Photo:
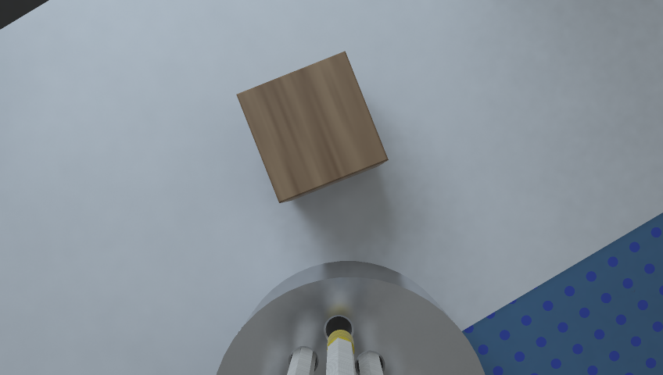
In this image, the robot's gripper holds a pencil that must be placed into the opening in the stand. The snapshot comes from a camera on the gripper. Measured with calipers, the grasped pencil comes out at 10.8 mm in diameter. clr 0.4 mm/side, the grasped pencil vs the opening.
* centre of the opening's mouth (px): x=338, y=330
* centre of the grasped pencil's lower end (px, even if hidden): x=340, y=342
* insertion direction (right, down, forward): [0.01, 0.01, 1.00]
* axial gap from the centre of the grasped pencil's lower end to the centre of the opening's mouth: 16.6 mm
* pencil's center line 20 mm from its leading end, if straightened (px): x=340, y=357
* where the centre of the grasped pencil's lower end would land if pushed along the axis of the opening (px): x=340, y=331
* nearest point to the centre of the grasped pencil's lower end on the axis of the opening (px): x=338, y=340
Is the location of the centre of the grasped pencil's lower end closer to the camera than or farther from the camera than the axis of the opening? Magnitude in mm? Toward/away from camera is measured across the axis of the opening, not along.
0.5 mm farther
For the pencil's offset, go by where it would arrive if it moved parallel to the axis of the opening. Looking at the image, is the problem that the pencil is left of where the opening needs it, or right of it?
It's right of it.
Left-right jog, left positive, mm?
0.7 mm
